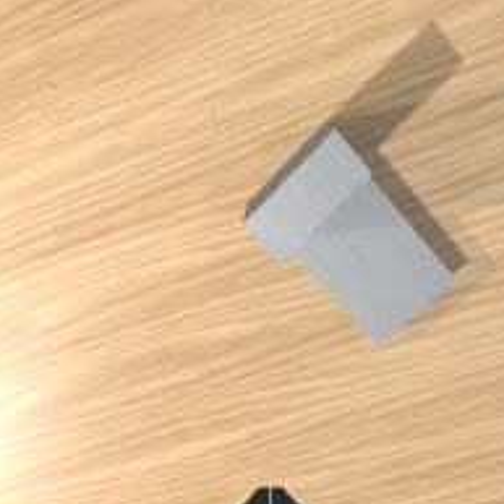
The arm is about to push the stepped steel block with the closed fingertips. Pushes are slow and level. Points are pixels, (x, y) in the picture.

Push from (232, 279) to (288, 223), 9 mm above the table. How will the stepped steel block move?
It slides, and turns clockwise by about 15° (seen from above).
